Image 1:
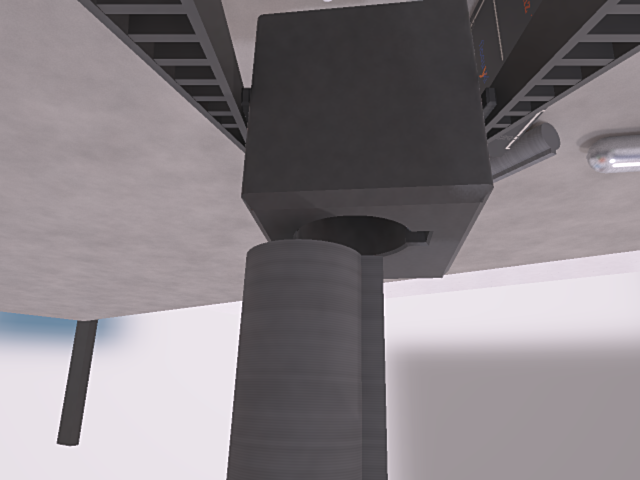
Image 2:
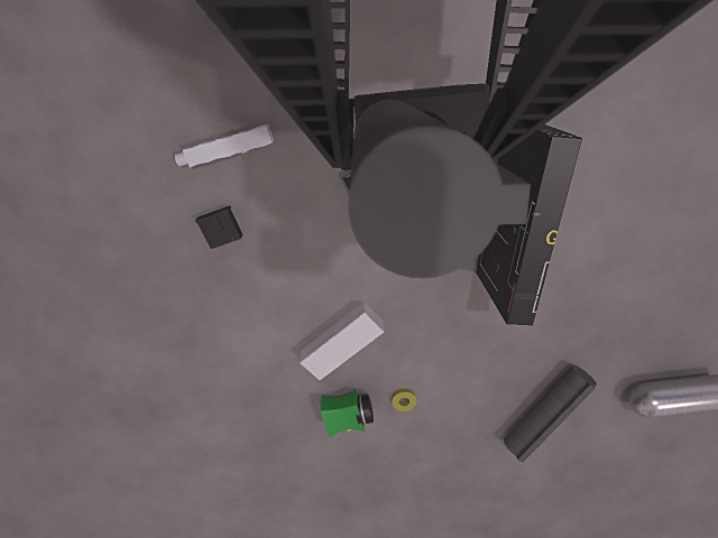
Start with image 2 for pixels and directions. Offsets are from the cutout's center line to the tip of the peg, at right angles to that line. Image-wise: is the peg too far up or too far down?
Too far up

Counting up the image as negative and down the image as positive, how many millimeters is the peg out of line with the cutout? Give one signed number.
-4.5 mm

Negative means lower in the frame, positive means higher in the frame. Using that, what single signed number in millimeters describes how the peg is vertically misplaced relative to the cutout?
+4.5 mm

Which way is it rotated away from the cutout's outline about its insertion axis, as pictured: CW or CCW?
CW

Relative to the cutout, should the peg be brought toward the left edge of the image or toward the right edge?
It should be brought toward the right edge.
